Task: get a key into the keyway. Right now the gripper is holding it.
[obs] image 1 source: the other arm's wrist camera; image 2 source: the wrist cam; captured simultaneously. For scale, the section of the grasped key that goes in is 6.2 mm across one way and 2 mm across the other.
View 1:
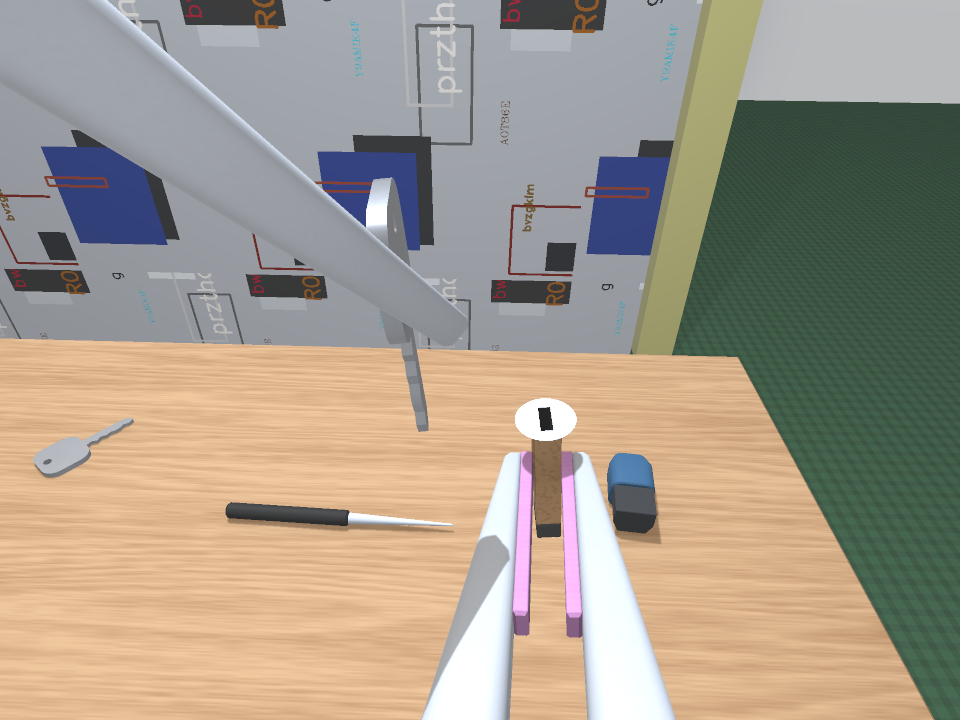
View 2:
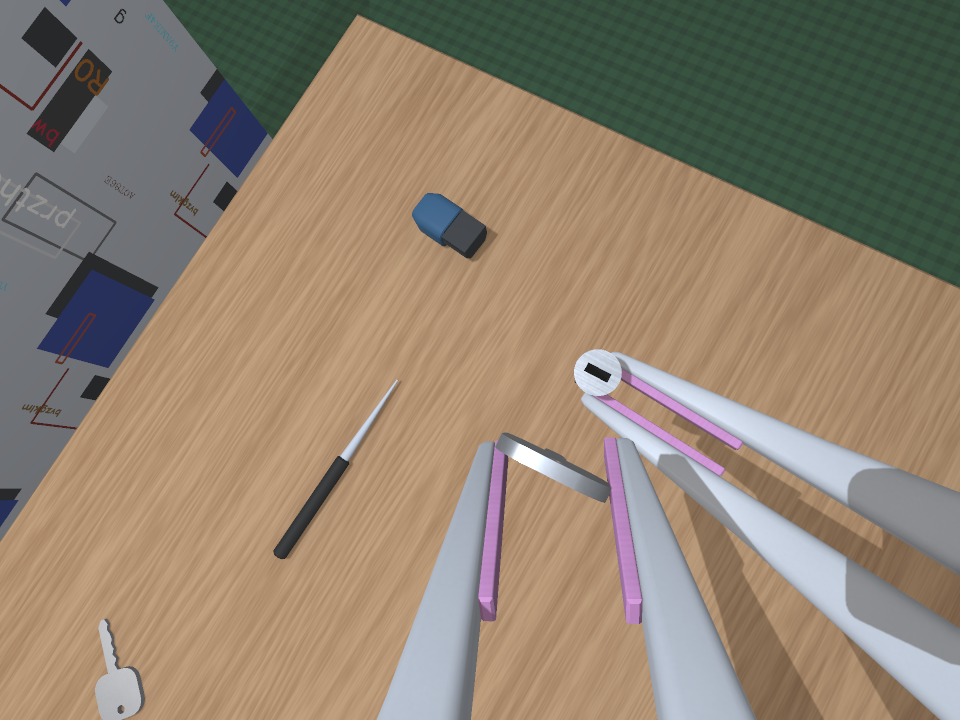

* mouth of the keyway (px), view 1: (545, 418)
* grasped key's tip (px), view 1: (423, 428)
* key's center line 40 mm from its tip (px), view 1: (389, 247)
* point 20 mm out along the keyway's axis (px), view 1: (544, 337)
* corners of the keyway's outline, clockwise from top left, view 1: (537, 407), (550, 407), (553, 430), (540, 431)
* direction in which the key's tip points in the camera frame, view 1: [0.09, 0.78, 0.62]
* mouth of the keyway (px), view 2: (597, 372)
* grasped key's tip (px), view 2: (555, 456)
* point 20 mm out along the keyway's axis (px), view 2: (602, 364)
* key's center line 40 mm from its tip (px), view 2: (552, 466)
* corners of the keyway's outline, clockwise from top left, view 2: (588, 362), (611, 374), (607, 382), (583, 370)
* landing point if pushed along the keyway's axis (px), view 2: (555, 456)
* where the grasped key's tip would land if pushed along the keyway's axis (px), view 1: (423, 428)
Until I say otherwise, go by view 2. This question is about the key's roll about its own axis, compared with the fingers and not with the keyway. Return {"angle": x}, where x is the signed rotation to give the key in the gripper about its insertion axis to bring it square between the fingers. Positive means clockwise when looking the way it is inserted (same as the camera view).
{"angle": -27.9}
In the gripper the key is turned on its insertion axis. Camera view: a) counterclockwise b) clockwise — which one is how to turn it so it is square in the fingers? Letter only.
a
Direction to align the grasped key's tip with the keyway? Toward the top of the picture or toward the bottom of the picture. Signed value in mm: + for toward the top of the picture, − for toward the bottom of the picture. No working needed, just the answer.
22
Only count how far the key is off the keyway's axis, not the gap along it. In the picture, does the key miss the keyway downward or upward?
It misses downward in the picture.
